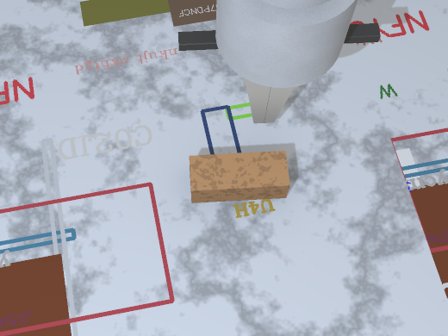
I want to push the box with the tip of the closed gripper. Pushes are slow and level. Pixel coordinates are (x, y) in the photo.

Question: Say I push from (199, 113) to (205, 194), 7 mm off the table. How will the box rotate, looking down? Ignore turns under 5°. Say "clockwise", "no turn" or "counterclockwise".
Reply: counterclockwise
